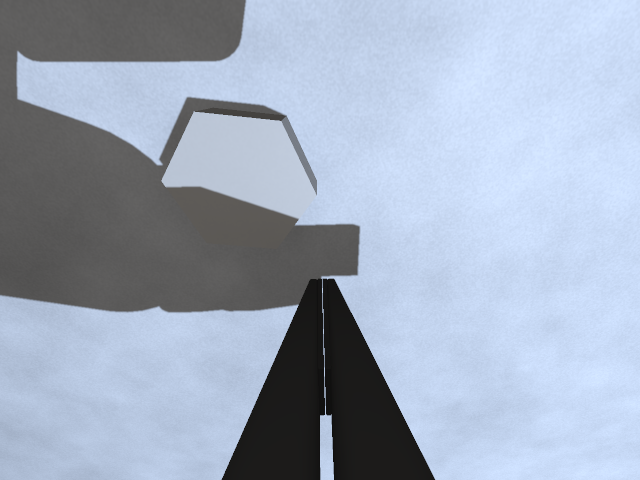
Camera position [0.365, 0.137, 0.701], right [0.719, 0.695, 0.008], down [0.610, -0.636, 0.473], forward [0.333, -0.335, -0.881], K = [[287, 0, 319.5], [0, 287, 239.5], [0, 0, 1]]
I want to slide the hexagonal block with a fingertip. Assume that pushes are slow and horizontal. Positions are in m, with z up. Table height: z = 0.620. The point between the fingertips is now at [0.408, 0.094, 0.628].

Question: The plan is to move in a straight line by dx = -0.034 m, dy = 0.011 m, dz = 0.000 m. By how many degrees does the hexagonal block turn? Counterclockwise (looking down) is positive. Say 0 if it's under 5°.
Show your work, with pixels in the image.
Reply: The push goes from [322, 299] to [261, 208].
In the image, it goes mostly up.
The center of mass is at [245, 180].
The push's line passes through the center of mass.
Pushing up, through the center of mass, slides it with almost no turn.
Answer: 0

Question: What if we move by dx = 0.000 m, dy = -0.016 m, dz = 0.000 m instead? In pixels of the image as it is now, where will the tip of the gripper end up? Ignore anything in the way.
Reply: [290, 325]

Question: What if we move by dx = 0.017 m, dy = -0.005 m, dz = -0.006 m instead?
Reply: [345, 320]
